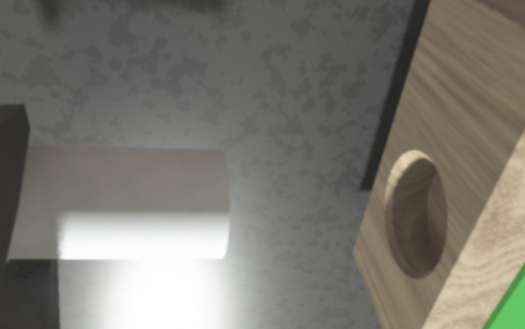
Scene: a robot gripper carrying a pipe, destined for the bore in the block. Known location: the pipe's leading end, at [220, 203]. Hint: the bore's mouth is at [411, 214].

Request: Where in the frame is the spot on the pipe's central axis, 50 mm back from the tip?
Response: [48, 201]
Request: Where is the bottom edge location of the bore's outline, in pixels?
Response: [412, 272]
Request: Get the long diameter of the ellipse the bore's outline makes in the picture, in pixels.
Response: 116 px
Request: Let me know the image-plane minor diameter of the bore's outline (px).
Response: 57 px
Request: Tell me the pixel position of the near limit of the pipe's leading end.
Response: [230, 202]
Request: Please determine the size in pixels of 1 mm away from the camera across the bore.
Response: 1.6
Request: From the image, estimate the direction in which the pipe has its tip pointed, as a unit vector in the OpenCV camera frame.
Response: [0.99, 0.01, 0.10]
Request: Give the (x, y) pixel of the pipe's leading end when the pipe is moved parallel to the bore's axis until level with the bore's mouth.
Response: [421, 203]
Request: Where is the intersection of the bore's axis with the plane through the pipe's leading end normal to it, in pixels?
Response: [219, 214]
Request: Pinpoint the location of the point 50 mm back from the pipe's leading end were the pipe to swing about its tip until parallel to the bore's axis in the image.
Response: [51, 203]
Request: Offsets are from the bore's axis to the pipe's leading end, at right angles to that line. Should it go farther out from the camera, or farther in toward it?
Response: Farther out from the camera, 6.2 mm.
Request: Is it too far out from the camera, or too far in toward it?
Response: Too far in toward the camera, 6.2 mm.
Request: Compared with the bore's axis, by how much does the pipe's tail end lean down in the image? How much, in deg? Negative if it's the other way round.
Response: -1
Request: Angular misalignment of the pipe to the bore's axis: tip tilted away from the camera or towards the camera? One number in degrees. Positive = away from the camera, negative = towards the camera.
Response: +5
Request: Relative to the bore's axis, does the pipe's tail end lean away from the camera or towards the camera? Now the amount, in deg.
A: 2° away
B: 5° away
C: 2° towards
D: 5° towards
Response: D
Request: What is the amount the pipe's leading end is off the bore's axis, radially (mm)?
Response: 7.0 mm
